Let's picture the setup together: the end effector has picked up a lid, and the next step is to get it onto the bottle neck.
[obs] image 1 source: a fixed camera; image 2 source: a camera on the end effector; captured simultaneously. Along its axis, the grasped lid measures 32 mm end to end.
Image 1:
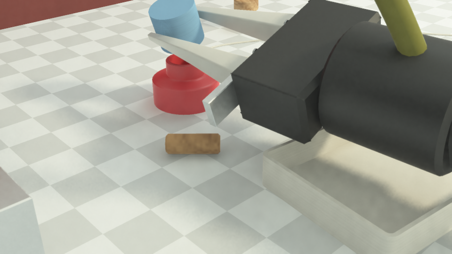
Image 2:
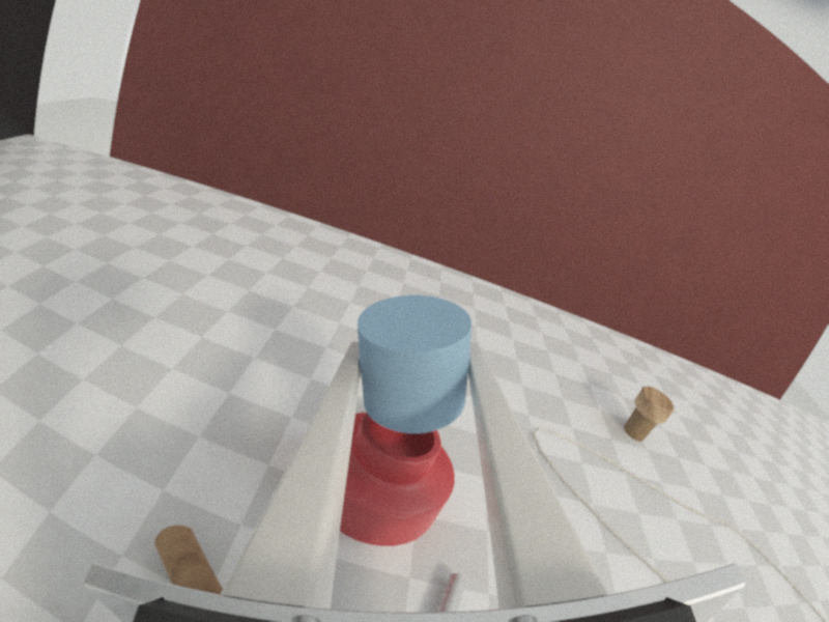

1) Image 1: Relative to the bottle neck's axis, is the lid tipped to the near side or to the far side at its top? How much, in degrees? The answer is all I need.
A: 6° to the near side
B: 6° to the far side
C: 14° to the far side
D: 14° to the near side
D
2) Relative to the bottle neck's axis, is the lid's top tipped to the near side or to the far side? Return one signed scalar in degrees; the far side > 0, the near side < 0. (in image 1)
-14
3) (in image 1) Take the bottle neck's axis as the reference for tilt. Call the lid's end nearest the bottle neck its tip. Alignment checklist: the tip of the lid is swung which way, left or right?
right
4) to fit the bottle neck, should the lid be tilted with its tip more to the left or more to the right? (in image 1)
left
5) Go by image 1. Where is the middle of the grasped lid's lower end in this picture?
[182, 40]
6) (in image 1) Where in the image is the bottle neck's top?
[184, 58]
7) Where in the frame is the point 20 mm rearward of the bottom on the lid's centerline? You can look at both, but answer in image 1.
[175, 19]
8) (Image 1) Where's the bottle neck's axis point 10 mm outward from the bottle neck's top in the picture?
[184, 46]
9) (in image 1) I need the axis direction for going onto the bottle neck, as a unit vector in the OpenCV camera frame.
[0.01, 0.88, 0.48]
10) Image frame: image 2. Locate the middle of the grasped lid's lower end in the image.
[414, 398]
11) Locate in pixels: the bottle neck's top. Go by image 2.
[402, 431]
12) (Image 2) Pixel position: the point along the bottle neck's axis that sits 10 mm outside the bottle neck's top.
[411, 412]
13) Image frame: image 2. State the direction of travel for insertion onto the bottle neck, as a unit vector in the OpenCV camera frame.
[-0.32, 0.84, 0.43]
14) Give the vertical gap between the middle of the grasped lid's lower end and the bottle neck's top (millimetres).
15.3
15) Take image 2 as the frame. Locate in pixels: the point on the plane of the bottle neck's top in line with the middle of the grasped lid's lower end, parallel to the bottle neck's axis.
[401, 429]
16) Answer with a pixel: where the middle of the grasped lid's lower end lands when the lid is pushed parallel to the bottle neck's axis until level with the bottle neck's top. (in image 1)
[183, 58]
